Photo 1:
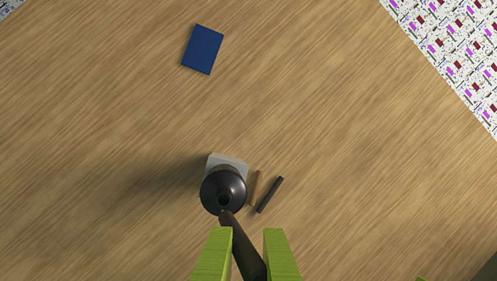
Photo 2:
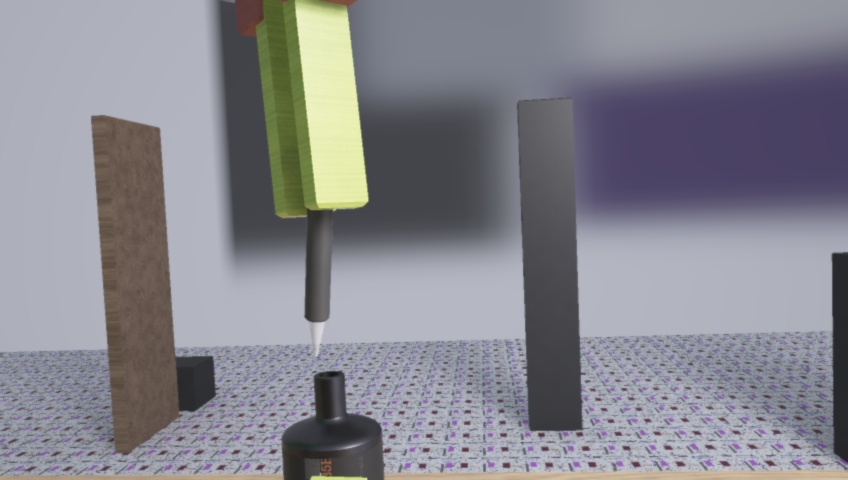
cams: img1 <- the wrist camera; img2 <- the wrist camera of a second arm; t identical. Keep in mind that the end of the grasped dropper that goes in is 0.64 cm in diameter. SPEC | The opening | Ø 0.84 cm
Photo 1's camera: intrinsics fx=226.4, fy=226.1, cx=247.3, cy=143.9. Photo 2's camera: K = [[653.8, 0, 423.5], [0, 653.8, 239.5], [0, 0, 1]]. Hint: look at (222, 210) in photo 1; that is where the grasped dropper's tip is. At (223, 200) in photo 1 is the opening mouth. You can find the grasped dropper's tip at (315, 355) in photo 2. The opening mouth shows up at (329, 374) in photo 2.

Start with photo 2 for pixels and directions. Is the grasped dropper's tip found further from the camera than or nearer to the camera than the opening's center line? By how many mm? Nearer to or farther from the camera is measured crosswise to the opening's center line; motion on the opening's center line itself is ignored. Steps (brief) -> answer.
Photo 2: tip at (315, 355), opening at (329, 374)
Photo 1: tip at (222, 210), opening at (223, 200)
Let g be the gap along the axis, d the offset away from photo 2's camera, and s the offset to the right in photo 2
s ≈ -4.8 mm
In photo 2 it looks 7.7 mm out along the axis: 0.97 g + 0.25 d = 7.7
In photo 1 it looks -0.9 mm across the axis (right is positive): -0.86 d + 0.51 s = -0.9
Solving: g = 8.4 mm, d = -1.8 mm
Final answer: 1.8 mm nearer
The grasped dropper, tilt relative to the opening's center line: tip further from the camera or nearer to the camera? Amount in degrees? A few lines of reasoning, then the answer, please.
If it were straight, the grasped dropper would be seen about 77° from end-on
It's seen about 69° from end-on
Its tail end leans 77 - 69 = 8° nearer to the camera, so its tip points further from the camera
Final answer: 8° further
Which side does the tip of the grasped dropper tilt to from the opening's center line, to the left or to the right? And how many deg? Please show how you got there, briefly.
Tip at (315, 355)
50 mm back along its center line: (319, 232)
If it were straight, that would be at (308, 230)
The difference has a component of 10.4 px to the right
At about 2.61 px/mm, that's 10.4 / 2.61 = 4.0 mm
Its tail end leans asin(4.0 / 50) = 5° that way, so its tip points to the left
Final answer: 5° left
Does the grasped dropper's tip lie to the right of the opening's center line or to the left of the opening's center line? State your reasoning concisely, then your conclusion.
Tip at (315, 355), opening at (329, 374)
Gap along the axis ≈ 8.4 mm
Pushed straight in, it lands at (316, 376)
Its miss has a component of 12.2 px to the left
Scale that way ≈ 2.53 px/mm
Offset = 12.2 / 2.53 = 4.8 mm
Final answer: Left
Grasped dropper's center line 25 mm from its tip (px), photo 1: (228, 222)
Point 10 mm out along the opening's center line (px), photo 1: (223, 204)
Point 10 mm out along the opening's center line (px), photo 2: (327, 349)
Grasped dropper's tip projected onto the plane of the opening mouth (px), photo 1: (222, 207)
